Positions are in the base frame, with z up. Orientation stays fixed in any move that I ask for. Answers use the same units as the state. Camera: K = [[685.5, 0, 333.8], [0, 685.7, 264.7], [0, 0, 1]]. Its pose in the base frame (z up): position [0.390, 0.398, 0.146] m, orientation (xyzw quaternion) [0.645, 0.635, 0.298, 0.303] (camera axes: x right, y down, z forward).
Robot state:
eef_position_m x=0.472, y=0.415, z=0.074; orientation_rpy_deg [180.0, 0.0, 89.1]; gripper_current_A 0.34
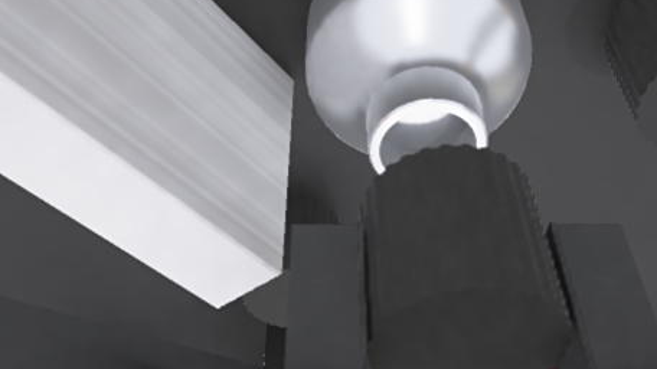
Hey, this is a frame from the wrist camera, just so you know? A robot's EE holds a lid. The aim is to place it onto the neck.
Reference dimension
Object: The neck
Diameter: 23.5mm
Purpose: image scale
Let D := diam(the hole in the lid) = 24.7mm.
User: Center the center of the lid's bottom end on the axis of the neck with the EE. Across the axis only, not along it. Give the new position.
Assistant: x=0.479, y=0.415, z=0.074
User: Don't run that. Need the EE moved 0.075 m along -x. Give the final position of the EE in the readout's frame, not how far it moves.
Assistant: x=0.397, y=0.415, z=0.074
